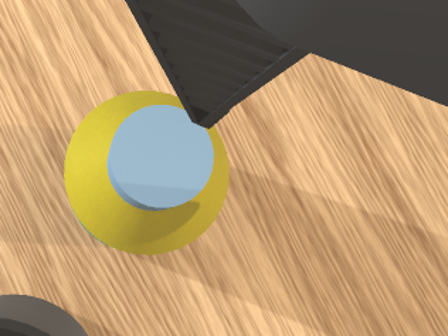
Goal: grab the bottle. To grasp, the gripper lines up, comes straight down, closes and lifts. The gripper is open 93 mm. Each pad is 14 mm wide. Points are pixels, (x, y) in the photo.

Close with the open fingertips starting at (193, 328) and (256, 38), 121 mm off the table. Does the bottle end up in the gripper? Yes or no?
No
